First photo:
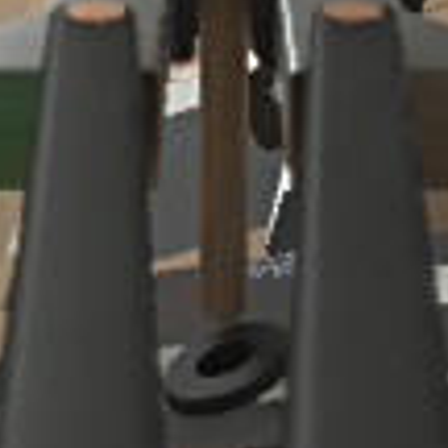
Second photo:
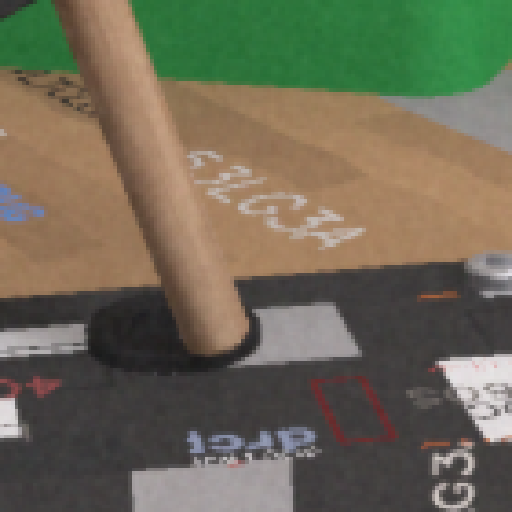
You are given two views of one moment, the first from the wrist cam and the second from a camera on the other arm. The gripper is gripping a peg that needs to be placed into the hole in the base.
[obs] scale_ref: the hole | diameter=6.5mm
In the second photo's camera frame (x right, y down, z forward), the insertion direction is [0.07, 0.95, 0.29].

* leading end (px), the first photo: [223, 314]
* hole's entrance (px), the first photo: [224, 358]
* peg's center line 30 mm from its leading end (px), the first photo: [223, 28]
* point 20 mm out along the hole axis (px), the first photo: [163, 166]
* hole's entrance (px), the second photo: [171, 320]
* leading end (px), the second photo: [219, 343]
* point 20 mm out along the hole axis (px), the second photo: [160, 71]
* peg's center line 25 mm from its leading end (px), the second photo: [109, 51]
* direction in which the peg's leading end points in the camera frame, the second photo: [0.36, 0.86, 0.36]
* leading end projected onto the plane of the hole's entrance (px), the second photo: [220, 351]
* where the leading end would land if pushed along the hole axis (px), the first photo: [225, 320]

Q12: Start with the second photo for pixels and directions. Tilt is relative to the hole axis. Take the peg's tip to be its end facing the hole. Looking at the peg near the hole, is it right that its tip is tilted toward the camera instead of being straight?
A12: No

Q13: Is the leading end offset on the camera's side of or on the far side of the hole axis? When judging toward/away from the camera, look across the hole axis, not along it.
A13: camera's side

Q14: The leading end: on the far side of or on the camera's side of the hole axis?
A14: camera's side

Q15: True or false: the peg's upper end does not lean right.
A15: true

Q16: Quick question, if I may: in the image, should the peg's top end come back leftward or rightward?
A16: It should come back 16° rightward.

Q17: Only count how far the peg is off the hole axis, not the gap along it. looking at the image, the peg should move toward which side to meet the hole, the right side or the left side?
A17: the left side

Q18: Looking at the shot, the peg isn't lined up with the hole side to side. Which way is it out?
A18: Right

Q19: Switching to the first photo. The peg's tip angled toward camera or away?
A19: away

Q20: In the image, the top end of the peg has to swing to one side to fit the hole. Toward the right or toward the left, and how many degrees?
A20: Toward the left, 17°

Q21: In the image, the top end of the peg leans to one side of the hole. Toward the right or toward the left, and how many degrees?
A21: Toward the right, 17°
